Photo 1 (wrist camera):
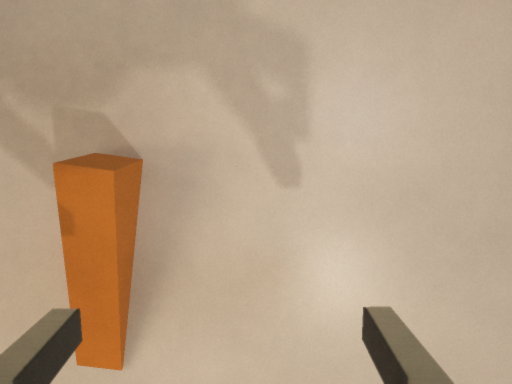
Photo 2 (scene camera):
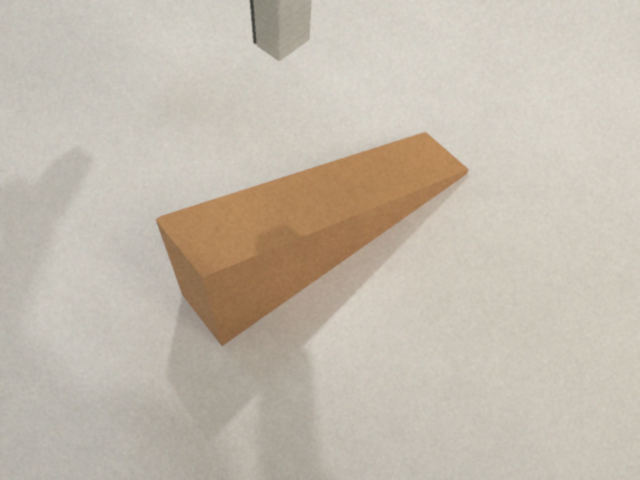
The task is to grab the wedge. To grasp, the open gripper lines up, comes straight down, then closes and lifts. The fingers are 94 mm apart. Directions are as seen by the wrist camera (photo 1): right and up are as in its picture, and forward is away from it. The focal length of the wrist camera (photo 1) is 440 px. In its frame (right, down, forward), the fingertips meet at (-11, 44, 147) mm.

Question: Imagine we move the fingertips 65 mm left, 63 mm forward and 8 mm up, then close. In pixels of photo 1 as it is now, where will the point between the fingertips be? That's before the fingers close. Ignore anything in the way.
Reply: (97, 268)

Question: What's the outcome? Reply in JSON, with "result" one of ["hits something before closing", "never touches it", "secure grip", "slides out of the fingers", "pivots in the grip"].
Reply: {"result": "secure grip"}

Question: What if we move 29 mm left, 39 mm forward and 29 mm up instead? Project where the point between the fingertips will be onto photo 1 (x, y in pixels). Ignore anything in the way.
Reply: (162, 228)

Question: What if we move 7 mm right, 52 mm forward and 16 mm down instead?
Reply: (245, 323)

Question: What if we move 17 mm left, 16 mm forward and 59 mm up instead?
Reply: (178, 152)

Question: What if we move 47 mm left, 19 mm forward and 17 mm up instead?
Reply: (101, 263)

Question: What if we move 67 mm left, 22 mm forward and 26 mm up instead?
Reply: (53, 237)

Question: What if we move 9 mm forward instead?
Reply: (224, 315)

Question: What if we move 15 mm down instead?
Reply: (222, 369)

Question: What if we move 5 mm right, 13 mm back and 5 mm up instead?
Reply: (234, 318)
